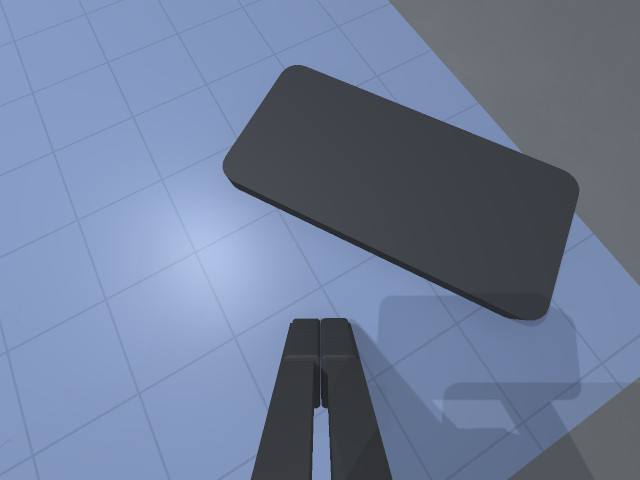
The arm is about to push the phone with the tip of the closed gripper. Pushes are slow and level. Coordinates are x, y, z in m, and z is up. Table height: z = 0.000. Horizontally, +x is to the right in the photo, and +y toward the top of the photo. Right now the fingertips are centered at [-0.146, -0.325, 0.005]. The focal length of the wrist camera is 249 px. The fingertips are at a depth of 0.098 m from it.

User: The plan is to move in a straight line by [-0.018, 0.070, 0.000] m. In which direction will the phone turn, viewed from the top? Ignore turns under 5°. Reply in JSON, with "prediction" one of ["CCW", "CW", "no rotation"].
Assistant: {"prediction": "CW"}
